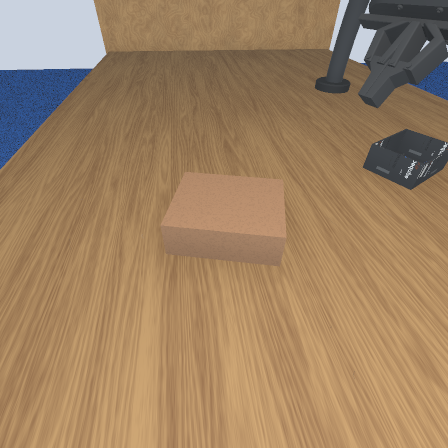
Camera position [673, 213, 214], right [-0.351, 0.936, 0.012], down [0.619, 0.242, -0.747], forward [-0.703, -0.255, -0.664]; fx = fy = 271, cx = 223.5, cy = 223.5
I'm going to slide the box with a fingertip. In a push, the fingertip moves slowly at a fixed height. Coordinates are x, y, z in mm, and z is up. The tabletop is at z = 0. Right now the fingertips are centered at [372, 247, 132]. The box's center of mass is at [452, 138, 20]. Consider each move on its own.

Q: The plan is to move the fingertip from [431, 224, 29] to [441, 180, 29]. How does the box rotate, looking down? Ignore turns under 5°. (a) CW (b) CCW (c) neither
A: c

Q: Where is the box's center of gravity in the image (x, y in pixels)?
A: [228, 214]

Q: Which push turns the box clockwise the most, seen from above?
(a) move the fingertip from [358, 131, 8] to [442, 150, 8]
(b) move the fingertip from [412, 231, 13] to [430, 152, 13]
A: (a)
